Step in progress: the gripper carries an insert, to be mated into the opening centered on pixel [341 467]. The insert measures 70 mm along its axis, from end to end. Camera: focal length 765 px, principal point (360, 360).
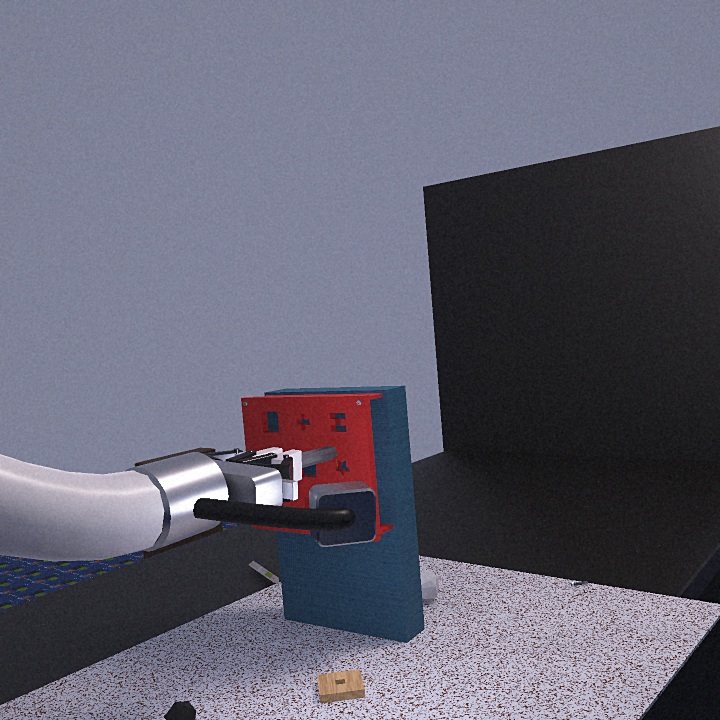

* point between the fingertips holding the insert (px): (287, 463)
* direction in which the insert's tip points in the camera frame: [0.64, -0.09, 0.76]
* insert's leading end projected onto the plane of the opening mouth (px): (335, 451)
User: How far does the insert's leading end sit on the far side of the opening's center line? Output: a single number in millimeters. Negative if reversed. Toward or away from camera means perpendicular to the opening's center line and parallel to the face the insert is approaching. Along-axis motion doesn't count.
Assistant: 1
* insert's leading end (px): (332, 451)
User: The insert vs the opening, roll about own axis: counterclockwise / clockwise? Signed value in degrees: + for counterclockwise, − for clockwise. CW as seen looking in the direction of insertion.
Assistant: -4
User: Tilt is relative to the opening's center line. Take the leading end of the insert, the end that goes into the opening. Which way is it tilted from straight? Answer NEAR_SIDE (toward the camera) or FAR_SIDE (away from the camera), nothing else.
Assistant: NEAR_SIDE
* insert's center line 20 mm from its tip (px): (317, 456)
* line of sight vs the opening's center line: 37°
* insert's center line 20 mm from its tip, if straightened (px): (318, 456)
